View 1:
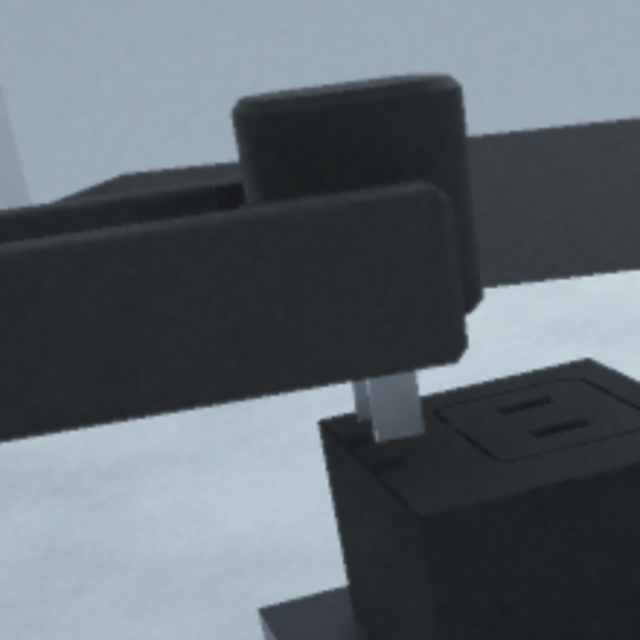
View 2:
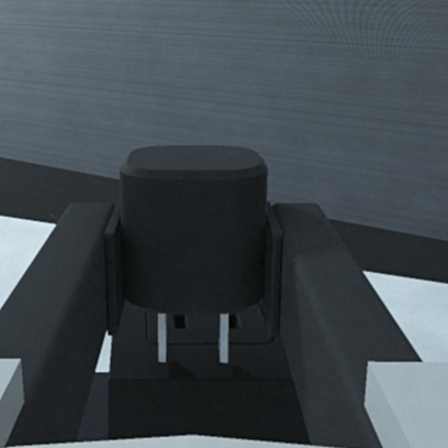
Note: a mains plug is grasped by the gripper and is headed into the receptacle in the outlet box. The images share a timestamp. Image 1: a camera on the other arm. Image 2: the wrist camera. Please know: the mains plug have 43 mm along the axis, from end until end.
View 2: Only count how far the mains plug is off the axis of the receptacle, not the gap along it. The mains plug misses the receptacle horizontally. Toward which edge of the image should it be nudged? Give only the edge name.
right
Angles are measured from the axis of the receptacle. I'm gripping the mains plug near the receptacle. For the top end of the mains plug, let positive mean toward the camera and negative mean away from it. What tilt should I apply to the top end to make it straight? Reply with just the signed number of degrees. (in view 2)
2
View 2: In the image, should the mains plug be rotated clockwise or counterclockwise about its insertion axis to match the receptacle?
counterclockwise
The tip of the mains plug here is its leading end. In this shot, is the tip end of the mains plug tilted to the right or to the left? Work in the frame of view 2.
It's tilted to the right.
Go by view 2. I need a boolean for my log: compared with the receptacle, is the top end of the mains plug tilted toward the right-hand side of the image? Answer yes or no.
no
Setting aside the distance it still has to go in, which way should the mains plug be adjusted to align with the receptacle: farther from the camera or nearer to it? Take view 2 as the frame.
Farther
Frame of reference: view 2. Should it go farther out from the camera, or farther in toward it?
Farther out from the camera, 20.4 mm.
